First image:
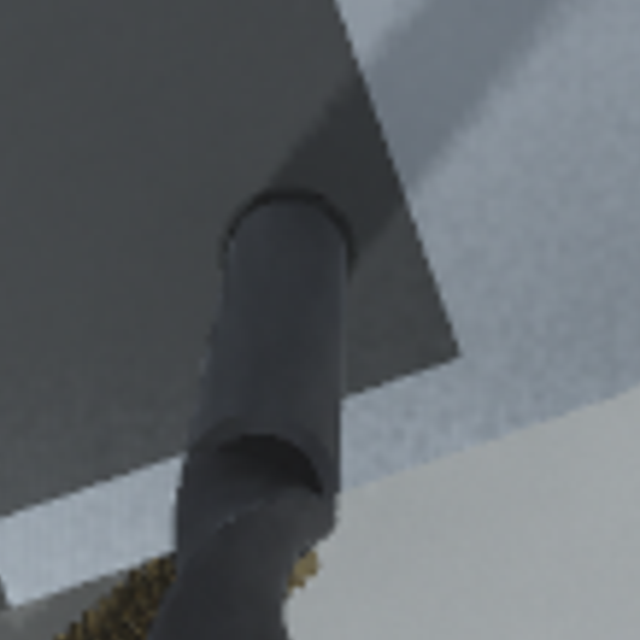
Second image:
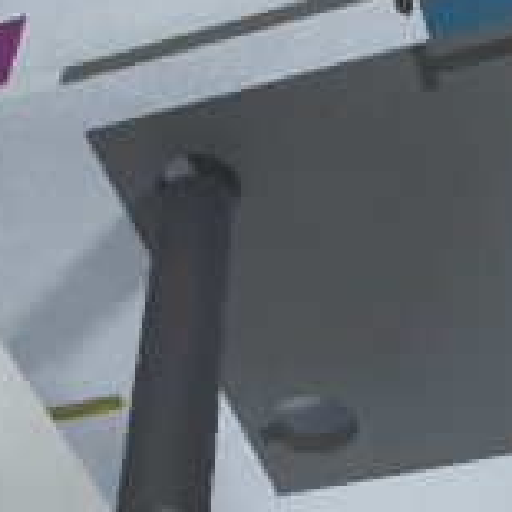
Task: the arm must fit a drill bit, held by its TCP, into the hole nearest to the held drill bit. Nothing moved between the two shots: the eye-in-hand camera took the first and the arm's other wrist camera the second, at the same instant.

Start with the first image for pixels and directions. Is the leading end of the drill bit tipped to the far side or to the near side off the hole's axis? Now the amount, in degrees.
0 degrees
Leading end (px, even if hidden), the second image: [197, 198]
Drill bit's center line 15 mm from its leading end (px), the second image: [182, 341]
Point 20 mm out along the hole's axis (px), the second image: [176, 381]
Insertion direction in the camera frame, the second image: [0.07, -0.68, 0.73]
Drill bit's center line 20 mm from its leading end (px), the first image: [271, 390]
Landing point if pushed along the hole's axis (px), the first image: [288, 251]
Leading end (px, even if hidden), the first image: [287, 257]
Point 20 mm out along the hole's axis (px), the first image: [274, 385]
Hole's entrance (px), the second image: [199, 188]
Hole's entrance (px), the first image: [288, 253]

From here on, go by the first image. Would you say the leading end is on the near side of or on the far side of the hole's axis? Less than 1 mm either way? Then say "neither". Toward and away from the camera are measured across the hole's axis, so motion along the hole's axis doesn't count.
neither
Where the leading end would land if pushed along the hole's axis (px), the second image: [198, 189]
